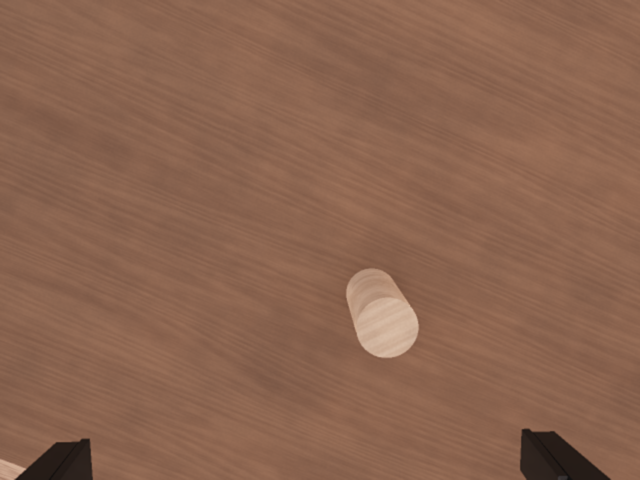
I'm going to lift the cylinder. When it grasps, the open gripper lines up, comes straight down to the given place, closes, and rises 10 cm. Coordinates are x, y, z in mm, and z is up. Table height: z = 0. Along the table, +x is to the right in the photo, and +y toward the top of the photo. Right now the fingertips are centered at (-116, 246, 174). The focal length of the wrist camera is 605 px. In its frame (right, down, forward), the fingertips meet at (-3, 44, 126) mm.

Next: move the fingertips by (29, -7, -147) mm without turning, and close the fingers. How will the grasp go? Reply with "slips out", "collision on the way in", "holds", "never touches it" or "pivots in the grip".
holds

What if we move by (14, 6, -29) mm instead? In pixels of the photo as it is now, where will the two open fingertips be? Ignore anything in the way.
(185, 378) and (535, 371)

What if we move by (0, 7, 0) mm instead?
(90, 427) and (521, 418)

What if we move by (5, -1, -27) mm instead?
(151, 405) and (503, 398)

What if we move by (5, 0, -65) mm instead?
(180, 352) and (463, 347)

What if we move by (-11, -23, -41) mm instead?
(106, 460) and (424, 452)

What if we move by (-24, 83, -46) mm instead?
(42, 71) and (384, 69)
